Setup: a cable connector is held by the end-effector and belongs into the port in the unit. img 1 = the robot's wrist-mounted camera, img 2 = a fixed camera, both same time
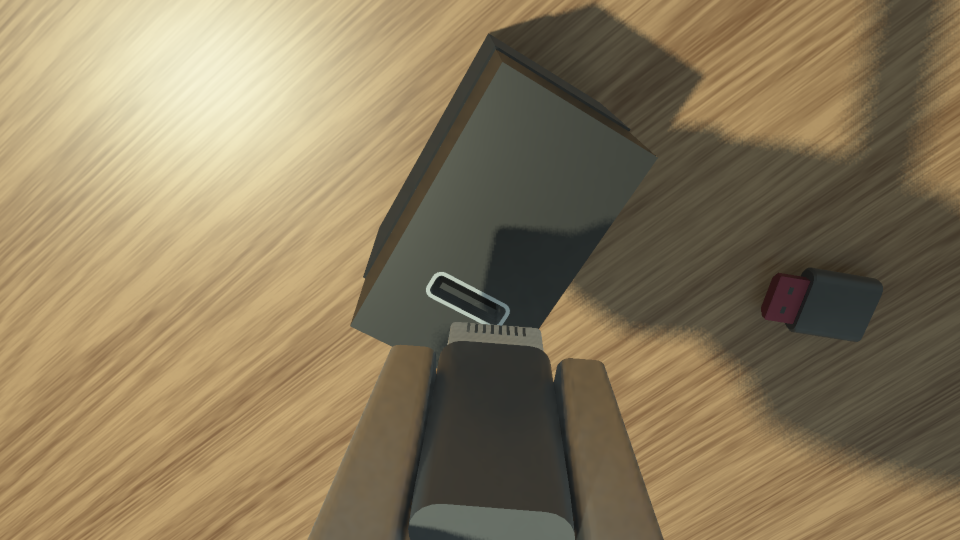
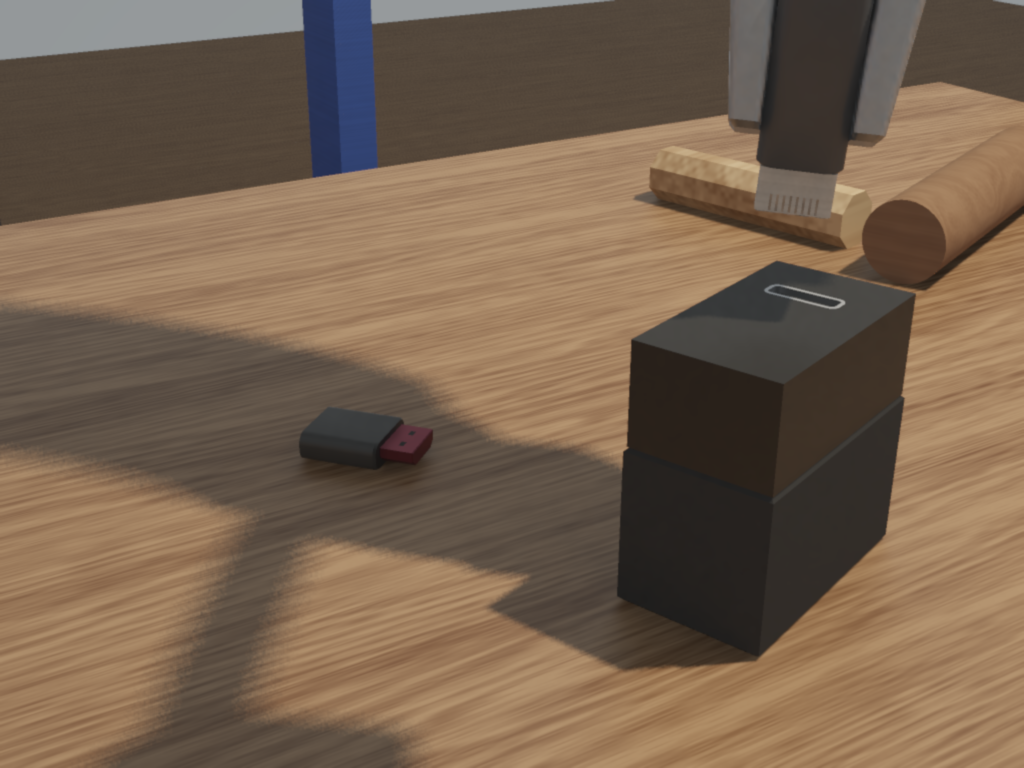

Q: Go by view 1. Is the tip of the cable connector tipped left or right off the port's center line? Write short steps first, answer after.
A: Tip at (495, 335)
30 mm back along its center line: (493, 436)
If it were straight, that would be at (506, 449)
The difference has a component of 12.4 px left
At about 7.87 px/mm, that's 12.4 / 7.87 = 1.6 mm
Its tail end leans asin(1.6 / 30) = 3° that way, so its tip points right
Final answer: right

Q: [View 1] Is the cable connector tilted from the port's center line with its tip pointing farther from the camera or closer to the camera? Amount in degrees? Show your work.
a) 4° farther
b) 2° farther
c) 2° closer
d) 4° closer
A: Tip at (495, 335)
30 mm back along its center line: (493, 436)
If it were straight, that would be at (506, 449)
The difference has a component of 13.2 px closer to the camera
At about 6.44 px/mm, that's 13.2 / 6.44 = 2.0 mm
Its tail end leans asin(2.0 / 30) = 4° that way, so its tip points farther from the camera
Final answer: a

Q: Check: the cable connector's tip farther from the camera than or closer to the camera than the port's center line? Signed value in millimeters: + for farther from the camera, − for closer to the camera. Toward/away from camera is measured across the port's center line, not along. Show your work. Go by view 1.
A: View 1: tip at (495, 335), port at (468, 300)
View 2: tip at (791, 211), port at (804, 296)
Let g be the gap along the axis, d the offset away from view 1's camera, and s the offset to the right in view 1
s ≈ 4.5 mm
In view 1 it looks 6.0 mm out along the axis: 0.43 g + 0.9 d - 0.04 s = 6.0
In view 2 it looks 16.8 mm out along the axis: 0.94 g + 0.35 d - 0.05 s = 16.8
Solving: g = 18.9 mm, d = -2.2 mm
Final answer: -2.2

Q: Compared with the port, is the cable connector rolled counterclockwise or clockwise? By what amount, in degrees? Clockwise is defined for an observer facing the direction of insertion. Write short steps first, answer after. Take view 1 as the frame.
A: Across its tip, its midline runs from (450, 332) to (540, 339)
Matched to the port, that would run from (456, 314) to (533, 357)
So it's rolled about 26° counterclockwise
Final answer: 26° counterclockwise

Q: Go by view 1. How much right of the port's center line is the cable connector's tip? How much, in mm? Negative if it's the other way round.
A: 4.5
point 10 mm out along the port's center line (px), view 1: (468, 324)
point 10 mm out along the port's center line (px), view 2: (808, 251)
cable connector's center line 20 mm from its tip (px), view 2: (807, 115)
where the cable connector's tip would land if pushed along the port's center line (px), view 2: (783, 299)
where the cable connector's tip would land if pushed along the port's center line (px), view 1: (490, 288)

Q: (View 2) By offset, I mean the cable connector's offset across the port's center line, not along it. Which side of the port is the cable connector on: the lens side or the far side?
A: the lens side

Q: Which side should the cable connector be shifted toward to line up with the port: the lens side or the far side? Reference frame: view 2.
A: the far side

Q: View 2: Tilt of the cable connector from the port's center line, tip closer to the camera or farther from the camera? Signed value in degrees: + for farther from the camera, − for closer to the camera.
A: 3

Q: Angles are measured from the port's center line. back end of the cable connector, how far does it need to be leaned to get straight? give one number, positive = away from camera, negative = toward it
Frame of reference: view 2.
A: +3°
